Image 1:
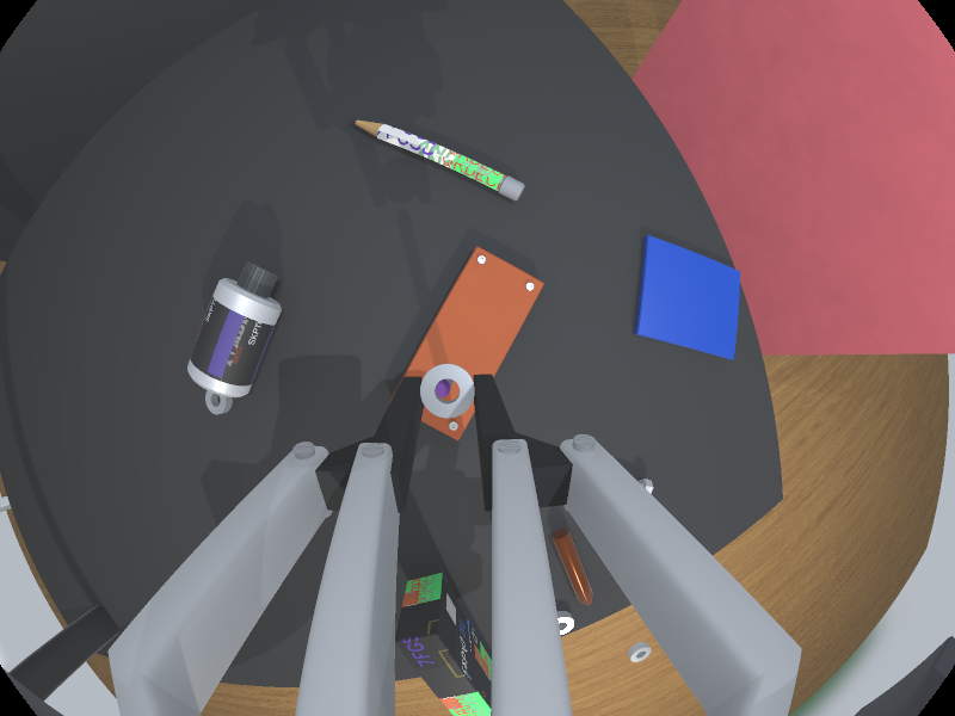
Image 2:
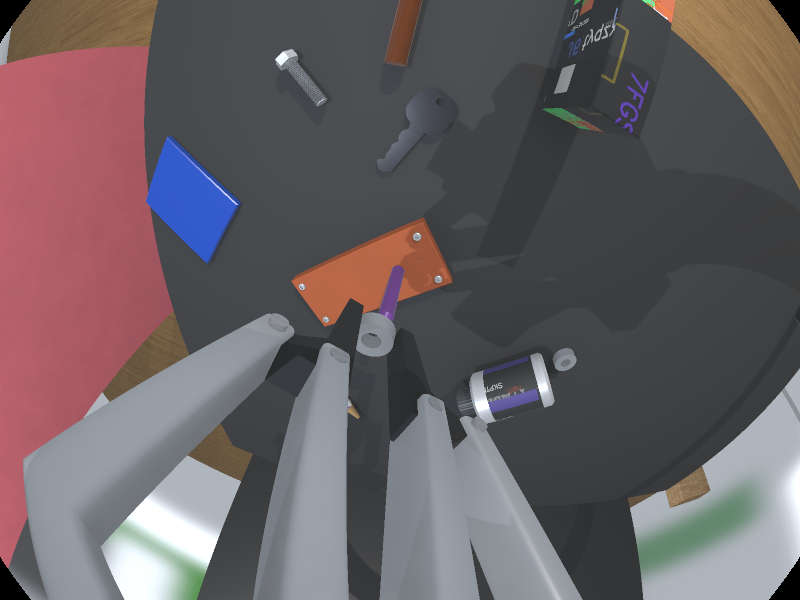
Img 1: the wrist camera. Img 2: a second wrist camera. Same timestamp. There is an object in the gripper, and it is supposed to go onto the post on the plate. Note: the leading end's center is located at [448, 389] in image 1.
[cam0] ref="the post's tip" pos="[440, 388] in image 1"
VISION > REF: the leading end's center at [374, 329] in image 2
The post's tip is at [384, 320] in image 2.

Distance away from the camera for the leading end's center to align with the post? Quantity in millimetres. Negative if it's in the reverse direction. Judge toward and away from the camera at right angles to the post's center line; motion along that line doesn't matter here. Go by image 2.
0.6
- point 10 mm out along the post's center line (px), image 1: [438, 391]
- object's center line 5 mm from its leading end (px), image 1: [447, 390]
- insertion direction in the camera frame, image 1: [-0.04, 0.00, 1.00]
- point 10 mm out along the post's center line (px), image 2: [380, 336]
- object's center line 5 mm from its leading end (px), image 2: [372, 337]
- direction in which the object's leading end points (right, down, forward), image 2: [0.13, -0.57, 0.82]
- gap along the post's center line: 7.3 mm
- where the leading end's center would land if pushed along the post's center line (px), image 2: [378, 317]
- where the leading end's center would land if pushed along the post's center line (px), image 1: [449, 387]
